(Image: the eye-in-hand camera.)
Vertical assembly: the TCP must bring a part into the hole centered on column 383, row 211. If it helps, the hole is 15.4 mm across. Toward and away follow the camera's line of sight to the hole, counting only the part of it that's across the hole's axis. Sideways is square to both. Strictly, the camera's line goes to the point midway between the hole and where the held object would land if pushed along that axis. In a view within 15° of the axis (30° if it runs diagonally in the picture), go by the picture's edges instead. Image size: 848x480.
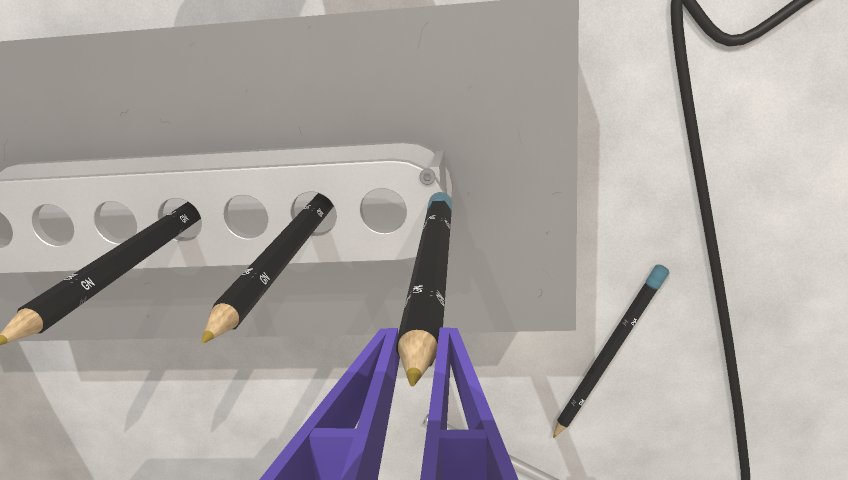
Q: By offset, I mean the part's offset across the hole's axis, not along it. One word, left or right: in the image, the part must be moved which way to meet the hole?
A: left
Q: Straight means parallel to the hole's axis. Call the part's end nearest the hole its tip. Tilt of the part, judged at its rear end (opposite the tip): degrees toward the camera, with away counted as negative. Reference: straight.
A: 4°
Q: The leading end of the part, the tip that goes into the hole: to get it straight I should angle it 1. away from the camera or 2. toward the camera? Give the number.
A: 2
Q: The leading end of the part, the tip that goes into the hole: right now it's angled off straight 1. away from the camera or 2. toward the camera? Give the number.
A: 1
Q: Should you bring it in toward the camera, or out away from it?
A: Out away from it
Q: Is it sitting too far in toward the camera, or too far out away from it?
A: Too far in toward the camera
